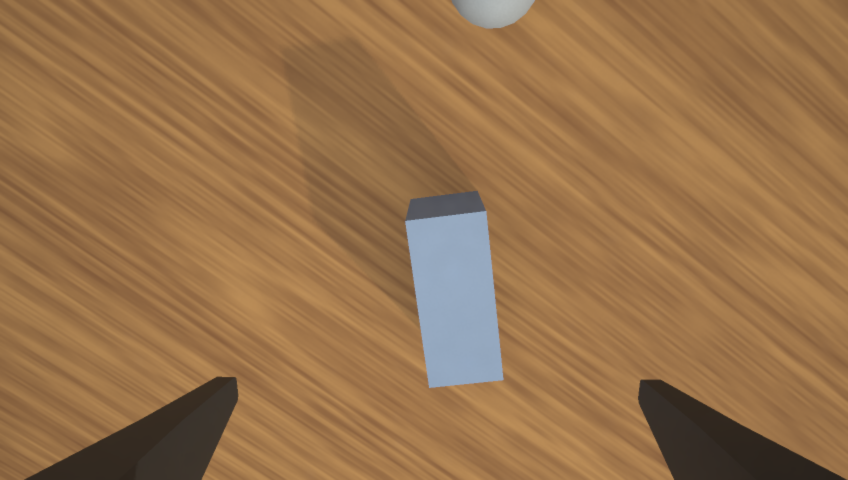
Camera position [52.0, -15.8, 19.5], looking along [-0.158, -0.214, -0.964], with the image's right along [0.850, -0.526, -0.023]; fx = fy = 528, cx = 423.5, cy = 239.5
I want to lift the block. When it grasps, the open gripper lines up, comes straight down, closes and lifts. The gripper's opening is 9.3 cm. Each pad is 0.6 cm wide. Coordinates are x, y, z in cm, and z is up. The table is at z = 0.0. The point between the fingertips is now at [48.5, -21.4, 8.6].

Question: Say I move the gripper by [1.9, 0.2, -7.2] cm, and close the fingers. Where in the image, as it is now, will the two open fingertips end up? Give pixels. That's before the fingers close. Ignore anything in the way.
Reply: [348, 252] and [609, 252]

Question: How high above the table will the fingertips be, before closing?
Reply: 1.4 cm

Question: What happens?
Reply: It's held firmly, and lifts cleanly.

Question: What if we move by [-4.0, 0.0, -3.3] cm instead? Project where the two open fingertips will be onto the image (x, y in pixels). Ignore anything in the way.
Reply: [172, 390] and [477, 392]

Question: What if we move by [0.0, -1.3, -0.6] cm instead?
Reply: [277, 412] and [652, 415]

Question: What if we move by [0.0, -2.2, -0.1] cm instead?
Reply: [292, 451] and [676, 455]

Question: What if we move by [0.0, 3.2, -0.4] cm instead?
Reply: [159, 271] and [570, 271]

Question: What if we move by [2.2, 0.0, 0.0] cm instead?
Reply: [313, 342] and [728, 344]

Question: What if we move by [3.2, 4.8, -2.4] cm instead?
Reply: [259, 128] and [636, 126]

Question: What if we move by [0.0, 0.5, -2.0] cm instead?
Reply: [254, 333] and [602, 335]

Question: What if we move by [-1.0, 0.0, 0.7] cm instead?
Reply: [192, 422] and [610, 425]
